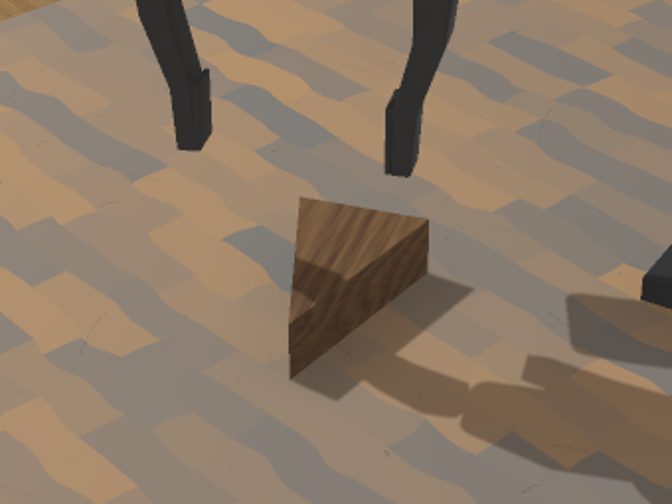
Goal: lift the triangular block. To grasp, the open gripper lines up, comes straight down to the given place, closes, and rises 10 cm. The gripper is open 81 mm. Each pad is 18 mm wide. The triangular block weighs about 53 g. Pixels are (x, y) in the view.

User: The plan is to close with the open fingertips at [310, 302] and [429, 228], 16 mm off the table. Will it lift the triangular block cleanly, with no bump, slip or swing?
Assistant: No
